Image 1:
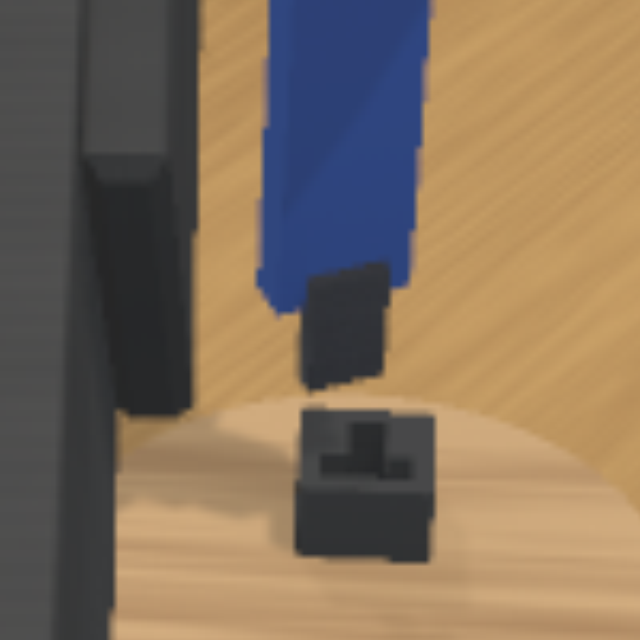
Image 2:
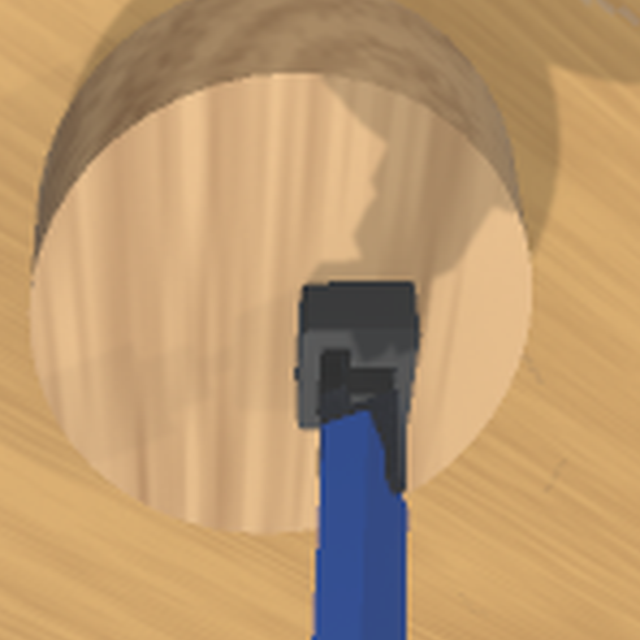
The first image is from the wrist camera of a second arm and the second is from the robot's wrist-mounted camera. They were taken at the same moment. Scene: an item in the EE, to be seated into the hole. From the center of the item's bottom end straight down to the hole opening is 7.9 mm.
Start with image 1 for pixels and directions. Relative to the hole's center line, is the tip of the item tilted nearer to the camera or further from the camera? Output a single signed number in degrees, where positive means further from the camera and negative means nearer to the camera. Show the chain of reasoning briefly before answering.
Tip at (328, 360)
20 mm back along its center line: (342, 143)
If it were straight, that would be at (342, 131)
The difference has a component of 11.0 px nearer to the camera
At about 7.39 px/mm, that's 11.0 / 7.39 = 1.5 mm
Its back end leans asin(1.5 / 20) = 4° that way, so its tip points further from the camera
Answer: 4
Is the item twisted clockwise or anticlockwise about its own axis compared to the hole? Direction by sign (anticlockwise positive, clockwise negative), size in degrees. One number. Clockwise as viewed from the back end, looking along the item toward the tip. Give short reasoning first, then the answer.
Across its tip, its midline runs from (290, 369) to (366, 351)
Matched to the hole, that would run from (287, 358) to (370, 362)
So it's rolled about 24° anticlockwise
Answer: 24
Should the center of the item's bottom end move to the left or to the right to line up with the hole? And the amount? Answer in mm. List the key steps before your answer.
Tip at (328, 360), hole at (367, 450)
Gap along the axis ≈ 7.9 mm
Pushed straight in, it lands at (323, 446)
Its miss has a component of 43.7 px to the left
Scale that way ≈ 13.27 px/mm
Offset = 43.7 / 13.27 = 3.3 mm
Answer: Right, 3.3 mm
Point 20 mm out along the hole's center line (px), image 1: (382, 228)
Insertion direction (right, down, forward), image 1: [-0.04, 0.85, 0.53]
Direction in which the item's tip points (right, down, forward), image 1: [-0.04, 0.81, 0.59]
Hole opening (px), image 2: (357, 381)
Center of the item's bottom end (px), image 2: (368, 409)
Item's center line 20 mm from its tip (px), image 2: (363, 580)
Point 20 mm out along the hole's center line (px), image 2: (369, 541)
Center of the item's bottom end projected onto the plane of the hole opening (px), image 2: (363, 348)
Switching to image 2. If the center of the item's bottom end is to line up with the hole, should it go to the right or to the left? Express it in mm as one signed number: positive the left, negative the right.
0.8
